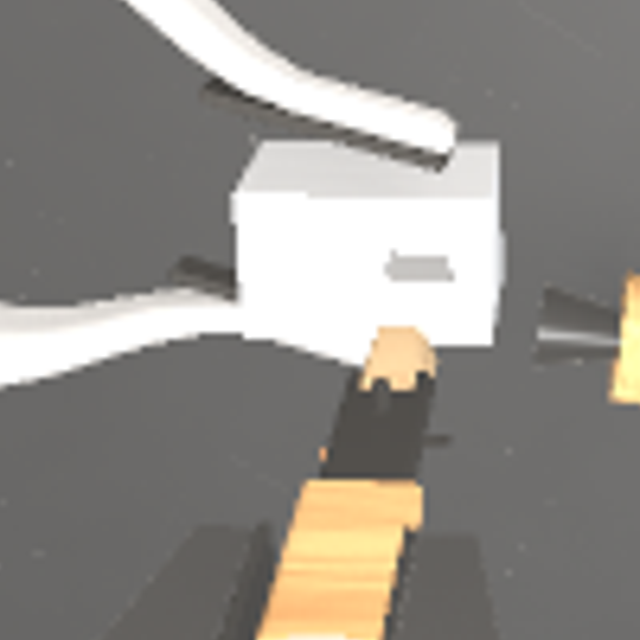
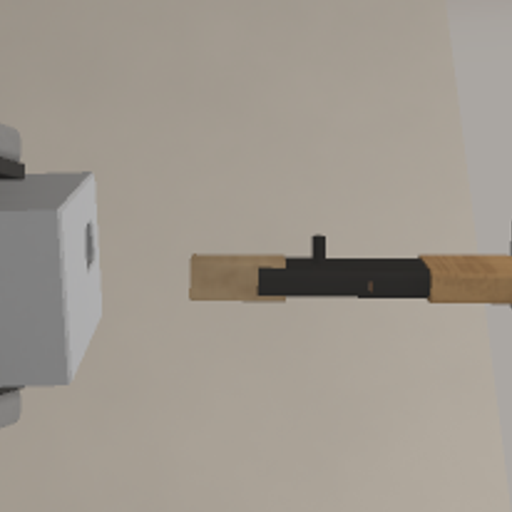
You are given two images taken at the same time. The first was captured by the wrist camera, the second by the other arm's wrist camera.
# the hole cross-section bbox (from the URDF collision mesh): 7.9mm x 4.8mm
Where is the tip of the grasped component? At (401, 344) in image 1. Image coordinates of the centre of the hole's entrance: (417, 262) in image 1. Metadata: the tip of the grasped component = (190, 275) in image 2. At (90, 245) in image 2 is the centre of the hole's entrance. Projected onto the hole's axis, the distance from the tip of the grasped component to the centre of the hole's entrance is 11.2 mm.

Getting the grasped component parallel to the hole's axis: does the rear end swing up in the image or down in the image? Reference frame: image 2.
Up

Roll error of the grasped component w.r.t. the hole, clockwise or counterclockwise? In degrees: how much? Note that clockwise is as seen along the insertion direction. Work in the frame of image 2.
0°

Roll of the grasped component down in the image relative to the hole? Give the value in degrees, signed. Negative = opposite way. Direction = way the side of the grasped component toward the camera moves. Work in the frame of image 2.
0

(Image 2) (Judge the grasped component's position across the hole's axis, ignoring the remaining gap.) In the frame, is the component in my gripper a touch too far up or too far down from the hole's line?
down

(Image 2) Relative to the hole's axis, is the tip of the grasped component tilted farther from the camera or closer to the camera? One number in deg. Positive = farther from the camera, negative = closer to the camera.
0
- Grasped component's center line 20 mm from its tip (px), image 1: (372, 458)
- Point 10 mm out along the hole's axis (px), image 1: (405, 306)
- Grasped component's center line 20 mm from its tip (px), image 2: (370, 277)
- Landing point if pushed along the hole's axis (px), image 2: (91, 278)
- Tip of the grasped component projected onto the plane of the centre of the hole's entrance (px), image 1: (414, 293)
